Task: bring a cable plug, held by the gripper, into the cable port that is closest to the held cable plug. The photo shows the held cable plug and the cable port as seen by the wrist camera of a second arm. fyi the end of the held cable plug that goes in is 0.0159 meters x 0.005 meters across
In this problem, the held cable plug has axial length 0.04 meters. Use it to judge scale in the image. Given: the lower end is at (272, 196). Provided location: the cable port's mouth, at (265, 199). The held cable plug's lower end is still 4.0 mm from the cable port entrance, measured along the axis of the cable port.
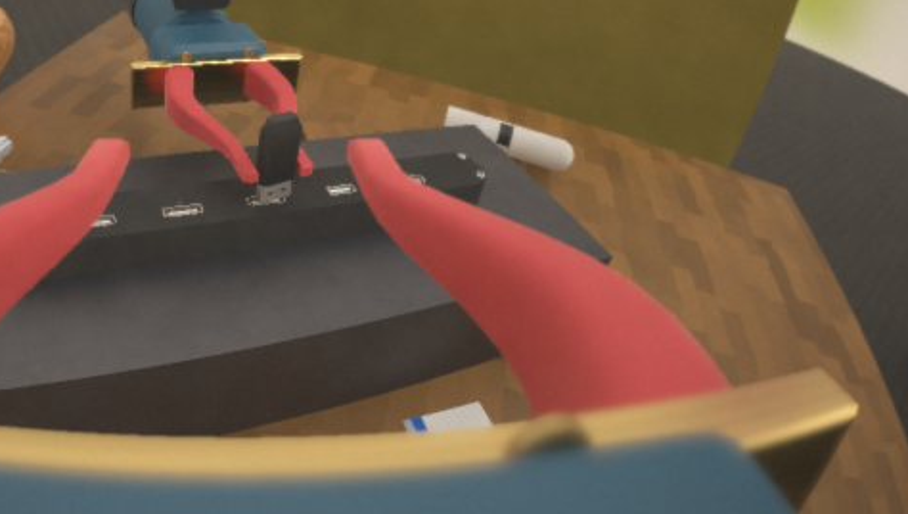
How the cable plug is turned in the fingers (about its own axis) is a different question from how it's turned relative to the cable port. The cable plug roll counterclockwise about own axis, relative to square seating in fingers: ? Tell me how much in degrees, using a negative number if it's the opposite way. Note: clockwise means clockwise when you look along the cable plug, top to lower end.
+12
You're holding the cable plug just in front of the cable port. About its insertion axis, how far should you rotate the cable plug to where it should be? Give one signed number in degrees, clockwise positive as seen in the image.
+12°
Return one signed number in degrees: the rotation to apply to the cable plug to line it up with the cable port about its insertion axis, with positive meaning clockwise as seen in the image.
12
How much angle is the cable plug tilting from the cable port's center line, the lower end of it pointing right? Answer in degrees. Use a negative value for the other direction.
+1
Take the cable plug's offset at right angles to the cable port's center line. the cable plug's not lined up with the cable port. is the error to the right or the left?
to the right
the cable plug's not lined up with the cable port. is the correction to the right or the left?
to the left
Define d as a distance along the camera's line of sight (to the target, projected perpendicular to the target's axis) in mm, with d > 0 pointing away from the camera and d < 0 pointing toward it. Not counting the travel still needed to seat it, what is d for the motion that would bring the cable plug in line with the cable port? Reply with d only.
2.5
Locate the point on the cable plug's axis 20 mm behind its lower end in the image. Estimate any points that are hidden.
(277, 158)
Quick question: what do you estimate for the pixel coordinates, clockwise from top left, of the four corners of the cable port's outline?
(246, 198), (280, 193), (284, 201), (250, 205)
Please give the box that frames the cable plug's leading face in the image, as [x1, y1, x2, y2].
[253, 189, 291, 204]
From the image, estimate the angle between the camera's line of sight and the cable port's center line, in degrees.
54
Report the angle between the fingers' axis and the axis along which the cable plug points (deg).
90
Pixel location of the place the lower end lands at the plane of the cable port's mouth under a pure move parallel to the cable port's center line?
(271, 204)
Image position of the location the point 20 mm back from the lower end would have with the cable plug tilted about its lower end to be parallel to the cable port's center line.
(278, 158)
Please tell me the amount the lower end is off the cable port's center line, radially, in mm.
3.8
